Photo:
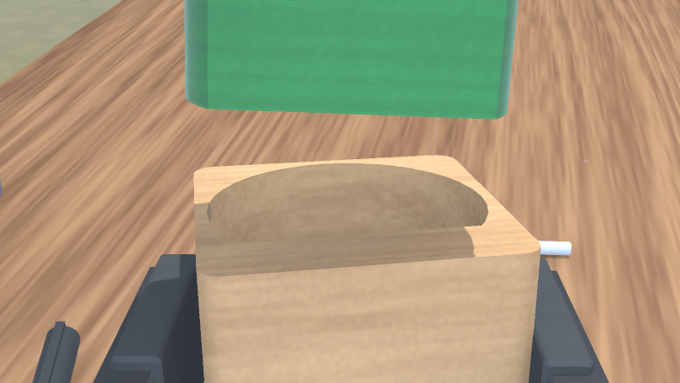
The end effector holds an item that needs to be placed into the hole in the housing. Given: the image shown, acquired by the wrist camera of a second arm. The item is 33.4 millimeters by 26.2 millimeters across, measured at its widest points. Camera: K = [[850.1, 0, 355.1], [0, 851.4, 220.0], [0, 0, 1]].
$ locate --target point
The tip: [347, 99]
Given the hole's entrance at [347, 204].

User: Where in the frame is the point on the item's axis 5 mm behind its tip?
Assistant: [349, 51]
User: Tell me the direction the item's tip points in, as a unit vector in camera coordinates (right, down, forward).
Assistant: [-0.05, 0.96, 0.28]
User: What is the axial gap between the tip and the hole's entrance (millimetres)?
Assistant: 15.1
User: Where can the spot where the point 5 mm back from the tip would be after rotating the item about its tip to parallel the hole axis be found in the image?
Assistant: [346, 51]
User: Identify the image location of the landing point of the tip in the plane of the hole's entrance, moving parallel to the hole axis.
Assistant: [347, 233]
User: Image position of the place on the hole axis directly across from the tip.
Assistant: [347, 81]
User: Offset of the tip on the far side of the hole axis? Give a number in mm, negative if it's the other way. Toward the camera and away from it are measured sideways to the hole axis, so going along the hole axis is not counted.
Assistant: -9.4
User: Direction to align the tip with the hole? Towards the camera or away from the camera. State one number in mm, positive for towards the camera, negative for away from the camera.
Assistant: -9.4
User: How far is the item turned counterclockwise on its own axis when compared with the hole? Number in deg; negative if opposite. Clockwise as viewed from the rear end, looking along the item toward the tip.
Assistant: -6
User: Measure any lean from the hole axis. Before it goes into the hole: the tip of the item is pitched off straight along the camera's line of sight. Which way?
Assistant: Toward the lens
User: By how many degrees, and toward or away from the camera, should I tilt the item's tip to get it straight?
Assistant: 5 degrees, away from the camera.
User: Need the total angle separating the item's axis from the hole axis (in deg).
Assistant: 6
